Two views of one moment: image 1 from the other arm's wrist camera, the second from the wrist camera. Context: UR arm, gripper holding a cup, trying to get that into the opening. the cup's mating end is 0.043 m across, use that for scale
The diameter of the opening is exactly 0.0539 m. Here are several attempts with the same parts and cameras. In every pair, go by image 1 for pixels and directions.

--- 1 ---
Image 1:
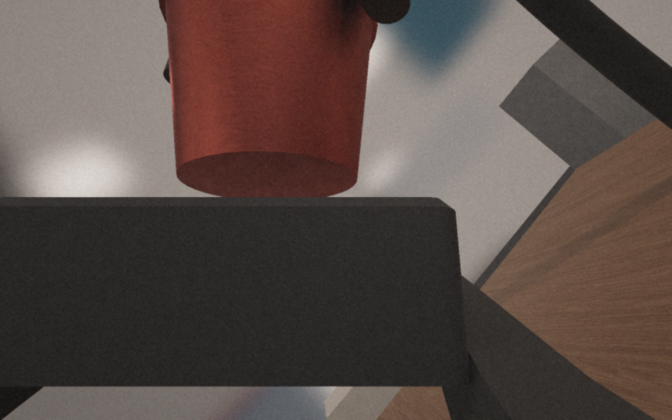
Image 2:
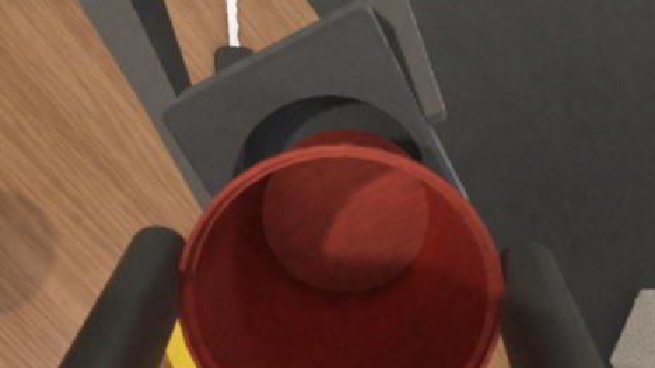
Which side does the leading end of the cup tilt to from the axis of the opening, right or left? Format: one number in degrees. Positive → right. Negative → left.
4
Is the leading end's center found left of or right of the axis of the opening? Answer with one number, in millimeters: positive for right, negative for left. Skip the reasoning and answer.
-4.2
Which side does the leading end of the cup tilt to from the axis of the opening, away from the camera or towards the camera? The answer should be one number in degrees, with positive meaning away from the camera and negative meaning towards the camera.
4
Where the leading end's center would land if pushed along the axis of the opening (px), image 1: (265, 251)
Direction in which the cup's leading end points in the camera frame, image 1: [0.05, 0.97, -0.25]
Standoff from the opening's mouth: 17.5 mm

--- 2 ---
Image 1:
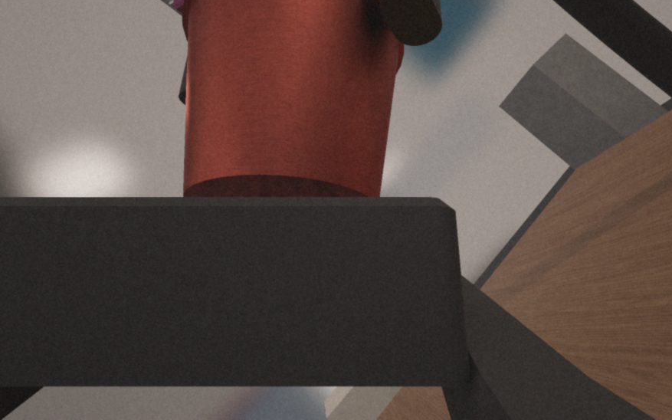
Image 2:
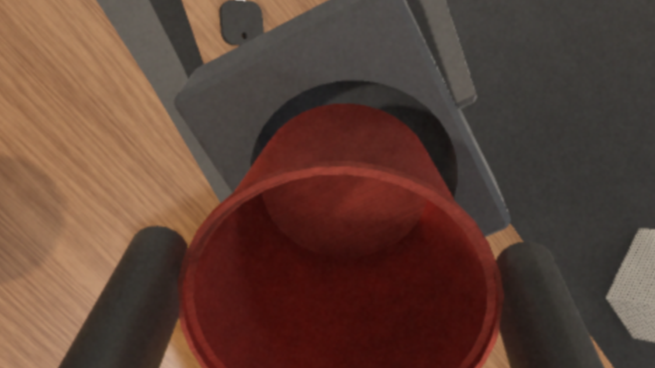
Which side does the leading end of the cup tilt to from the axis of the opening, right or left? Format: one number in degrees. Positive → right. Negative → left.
0
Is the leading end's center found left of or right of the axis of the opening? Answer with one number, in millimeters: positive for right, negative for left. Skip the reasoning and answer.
-0.4
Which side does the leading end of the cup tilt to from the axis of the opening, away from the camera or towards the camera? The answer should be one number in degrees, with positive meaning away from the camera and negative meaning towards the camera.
0
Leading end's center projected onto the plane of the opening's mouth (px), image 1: (282, 247)
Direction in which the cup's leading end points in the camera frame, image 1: [0.00, 0.94, -0.34]
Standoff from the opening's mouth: 8.8 mm
